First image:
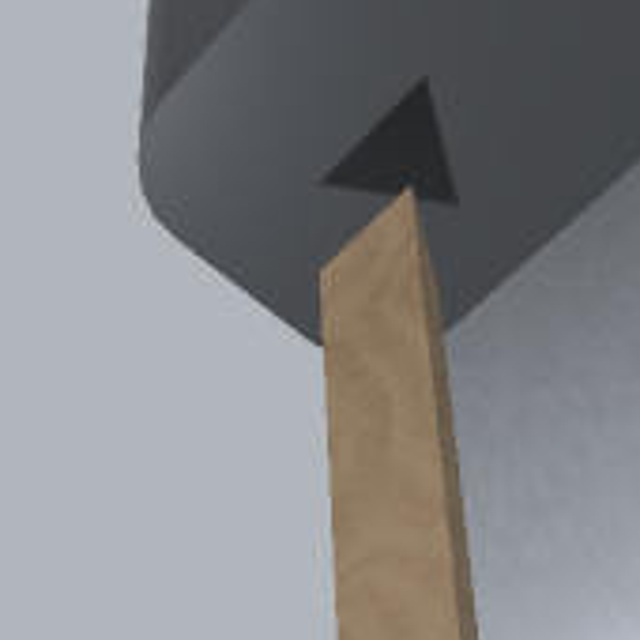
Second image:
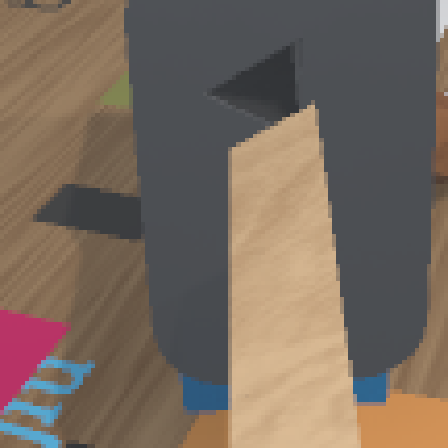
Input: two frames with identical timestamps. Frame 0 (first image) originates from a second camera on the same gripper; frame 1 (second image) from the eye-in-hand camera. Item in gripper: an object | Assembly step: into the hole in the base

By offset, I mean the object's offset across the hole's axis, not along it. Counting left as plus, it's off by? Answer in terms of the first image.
1.4 mm
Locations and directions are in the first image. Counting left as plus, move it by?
-1.4 mm
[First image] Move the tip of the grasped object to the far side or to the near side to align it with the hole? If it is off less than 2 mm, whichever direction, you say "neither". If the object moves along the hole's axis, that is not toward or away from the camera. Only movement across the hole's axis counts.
neither
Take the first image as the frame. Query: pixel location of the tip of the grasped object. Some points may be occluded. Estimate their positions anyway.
(389, 250)
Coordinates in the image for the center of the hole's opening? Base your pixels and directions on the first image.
(401, 156)
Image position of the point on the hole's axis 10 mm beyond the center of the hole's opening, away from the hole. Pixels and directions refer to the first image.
(410, 236)
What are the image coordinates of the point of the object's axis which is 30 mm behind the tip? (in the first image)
(416, 551)
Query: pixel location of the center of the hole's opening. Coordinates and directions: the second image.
(268, 91)
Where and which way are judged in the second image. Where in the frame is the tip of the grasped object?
(286, 147)
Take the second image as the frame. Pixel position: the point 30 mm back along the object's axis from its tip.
(306, 387)
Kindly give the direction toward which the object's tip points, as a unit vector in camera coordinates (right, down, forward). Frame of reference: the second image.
[-0.01, -0.32, 0.95]
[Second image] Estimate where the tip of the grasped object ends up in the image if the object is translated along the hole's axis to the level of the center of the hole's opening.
(281, 82)
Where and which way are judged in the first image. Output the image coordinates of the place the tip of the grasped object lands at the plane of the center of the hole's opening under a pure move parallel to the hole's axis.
(380, 155)
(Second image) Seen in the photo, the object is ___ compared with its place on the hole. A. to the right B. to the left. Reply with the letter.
A
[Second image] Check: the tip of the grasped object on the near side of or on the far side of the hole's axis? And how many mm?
Near side, 0.8 mm
